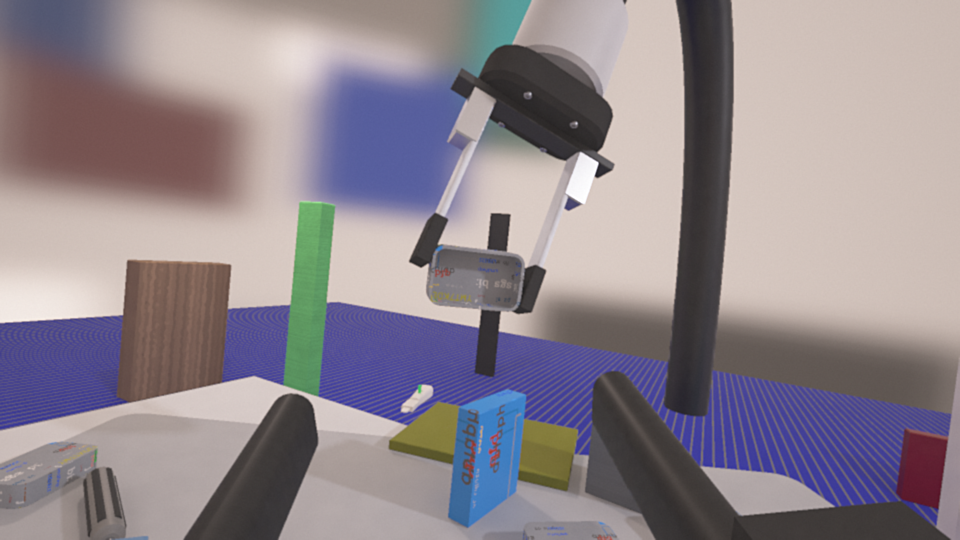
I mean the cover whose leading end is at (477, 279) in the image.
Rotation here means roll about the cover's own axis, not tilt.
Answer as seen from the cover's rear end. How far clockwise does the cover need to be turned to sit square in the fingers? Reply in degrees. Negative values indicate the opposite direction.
-19.6
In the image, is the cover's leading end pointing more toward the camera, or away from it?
Toward
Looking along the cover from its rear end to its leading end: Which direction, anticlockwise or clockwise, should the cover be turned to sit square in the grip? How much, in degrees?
Anticlockwise, 19.6°
